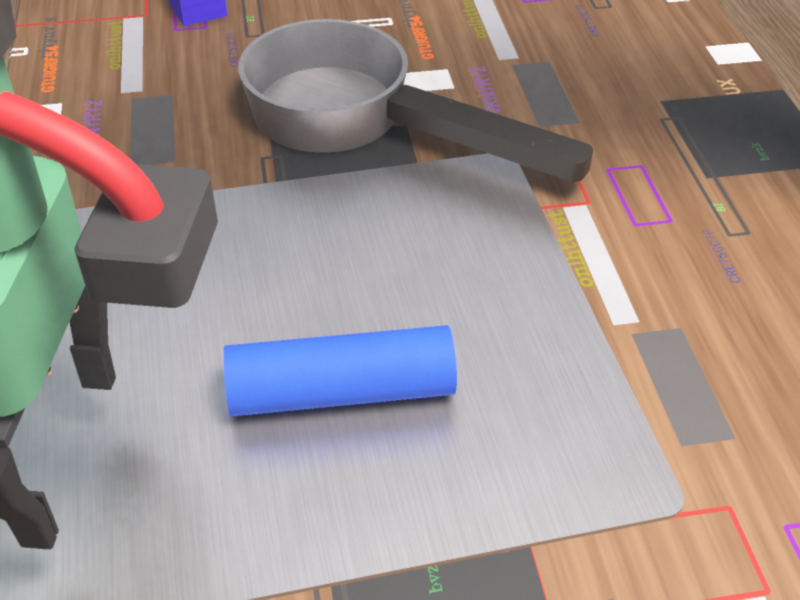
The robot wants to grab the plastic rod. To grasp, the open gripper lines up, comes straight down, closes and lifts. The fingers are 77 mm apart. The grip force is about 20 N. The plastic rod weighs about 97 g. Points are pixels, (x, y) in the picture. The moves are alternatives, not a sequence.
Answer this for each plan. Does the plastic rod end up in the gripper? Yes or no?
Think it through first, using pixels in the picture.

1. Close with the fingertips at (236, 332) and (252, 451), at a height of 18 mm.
Way in: clear.
The fingers overlap it by 17 mm from their tips.
Width at the pads: 34 mm
Once gripped, the pads press on it about 5° from head-on.
Weight: about 97 g
Center of mass: (340, 370), 49 mm horizontally from the middle of where it's gripped
The pads can hold that.
Answer: Yes

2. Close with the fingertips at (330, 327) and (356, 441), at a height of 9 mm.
Way in: clear.
The fingers overlap it by 26 mm from their tips.
Width at the pads: 35 mm
Once gripped, the pads press on it head-on.
Weight: about 97 g
Center of mass: (340, 370), 1 mm horizontally from the middle of where it's gripped
The pads can hold that.
Answer: Yes

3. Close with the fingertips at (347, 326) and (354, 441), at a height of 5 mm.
Way in: clear.
The fingers overlap it by 30 mm from their tips.
Width at the pads: 35 mm
Once gripped, the pads press on it head-on.
Weight: about 97 g
Center of mass: (340, 370), 5 mm horizontally from the middle of where it's gripped
The pads can hold that.
Answer: Yes

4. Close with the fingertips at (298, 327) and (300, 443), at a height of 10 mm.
Way in: clear.
The fingers overlap it by 25 mm from their tips.
Width at the pads: 35 mm
Once gripped, the pads press on it head-on.
Weight: about 97 g
Center of mass: (340, 370), 21 mm horizontally from the middle of where it's gripped
The pads can hold that.
Answer: Yes

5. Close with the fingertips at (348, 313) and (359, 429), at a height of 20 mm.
Way in: clear.
The fingers overlap it by 15 mm from their tips.
Width at the pads: 34 mm
Once gripped, the pads press on it about 10° from head-on.
Weight: about 97 g
Center of mass: (340, 370), 7 mm horizontally from the middle of where it's gripped
The pads can hold that.
Answer: Yes
